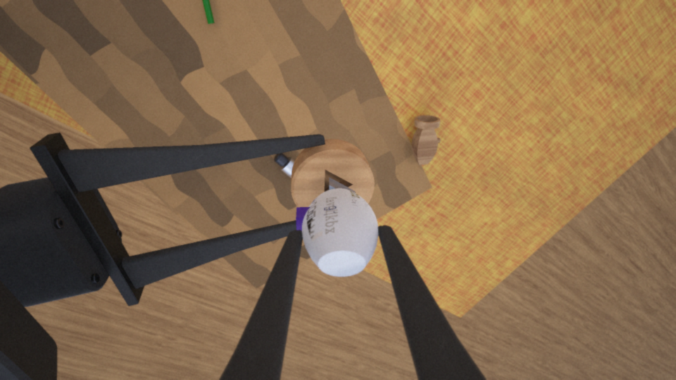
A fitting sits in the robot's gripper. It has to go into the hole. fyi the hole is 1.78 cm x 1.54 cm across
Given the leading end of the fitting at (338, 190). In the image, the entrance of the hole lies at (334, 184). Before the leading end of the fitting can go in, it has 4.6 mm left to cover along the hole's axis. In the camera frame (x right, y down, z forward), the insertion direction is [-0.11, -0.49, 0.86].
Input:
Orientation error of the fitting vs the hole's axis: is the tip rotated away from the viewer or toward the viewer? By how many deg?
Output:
Away, 10°
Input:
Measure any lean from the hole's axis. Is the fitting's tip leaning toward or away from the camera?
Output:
It's leaning away from the camera.
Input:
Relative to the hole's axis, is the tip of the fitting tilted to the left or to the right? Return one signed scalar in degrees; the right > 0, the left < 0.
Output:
+3
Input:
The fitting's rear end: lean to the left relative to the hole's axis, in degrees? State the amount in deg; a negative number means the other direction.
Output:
+3
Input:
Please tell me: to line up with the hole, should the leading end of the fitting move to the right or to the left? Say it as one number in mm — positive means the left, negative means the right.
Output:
+1.3
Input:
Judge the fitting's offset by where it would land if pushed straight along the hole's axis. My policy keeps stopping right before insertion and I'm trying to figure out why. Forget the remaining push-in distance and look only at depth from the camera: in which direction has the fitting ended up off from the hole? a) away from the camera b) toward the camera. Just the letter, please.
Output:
a
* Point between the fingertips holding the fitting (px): (340, 231)
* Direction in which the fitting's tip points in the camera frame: [-0.02, -0.34, 0.94]
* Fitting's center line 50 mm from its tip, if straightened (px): (351, 253)
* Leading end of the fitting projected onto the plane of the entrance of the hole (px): (337, 186)
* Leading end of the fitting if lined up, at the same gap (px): (335, 188)
